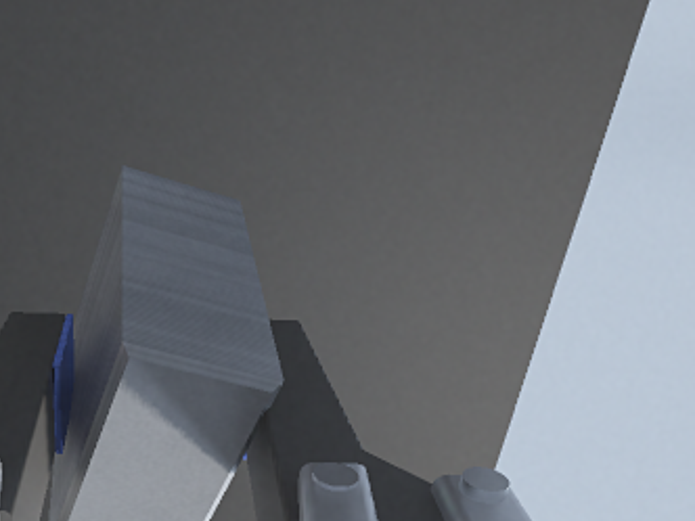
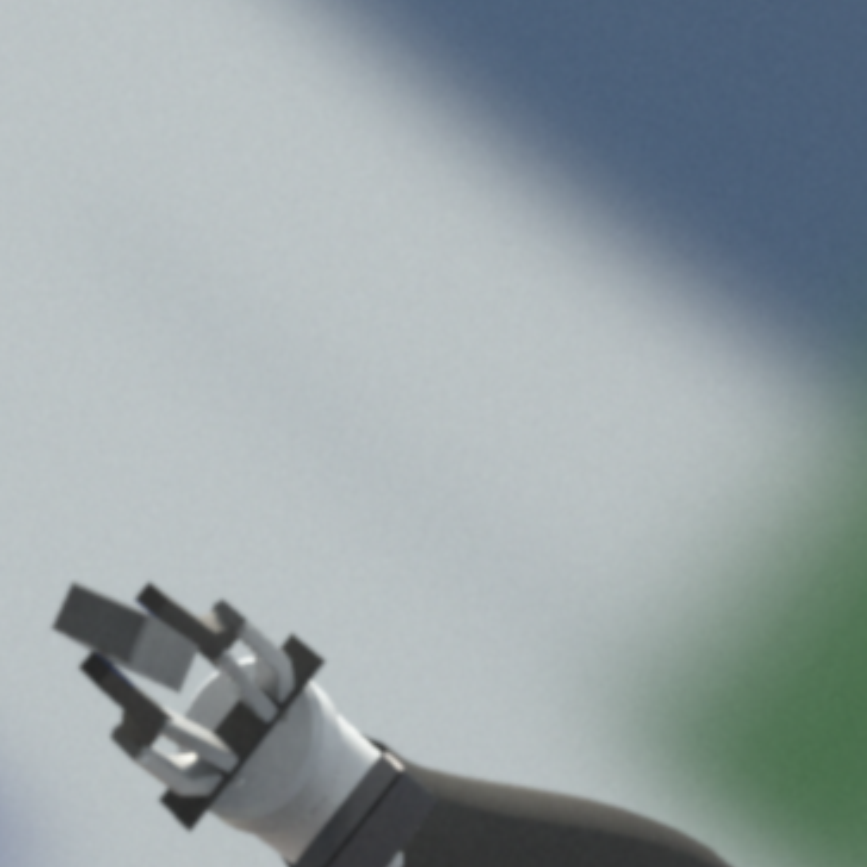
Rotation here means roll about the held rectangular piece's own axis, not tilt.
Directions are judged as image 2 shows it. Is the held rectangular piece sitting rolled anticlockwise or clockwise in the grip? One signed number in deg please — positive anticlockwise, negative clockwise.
17
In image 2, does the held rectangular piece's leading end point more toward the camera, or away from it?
Toward
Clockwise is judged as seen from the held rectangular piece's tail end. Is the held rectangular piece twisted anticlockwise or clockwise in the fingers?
Clockwise
